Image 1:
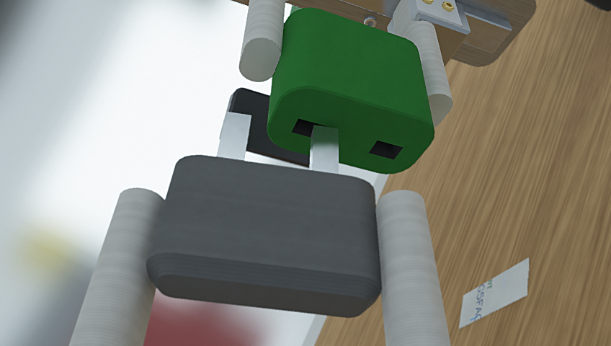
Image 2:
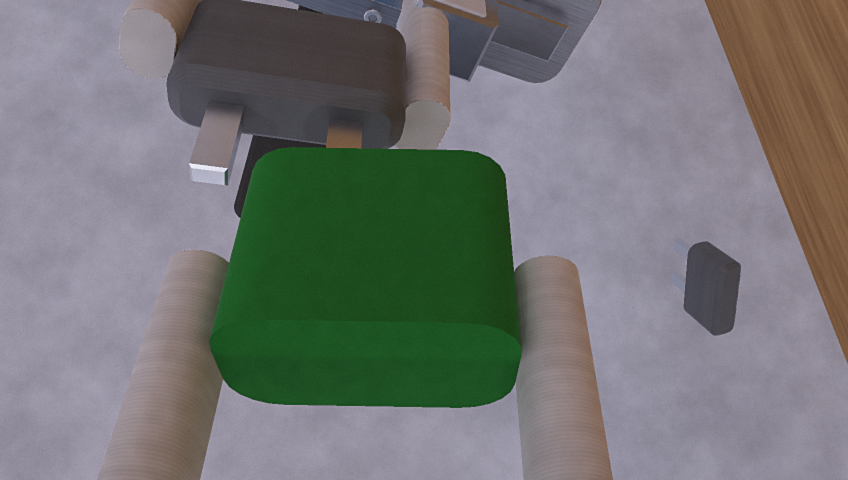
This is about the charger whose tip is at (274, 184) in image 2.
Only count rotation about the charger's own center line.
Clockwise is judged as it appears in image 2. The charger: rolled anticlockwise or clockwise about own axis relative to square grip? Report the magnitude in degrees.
Anticlockwise, 10°
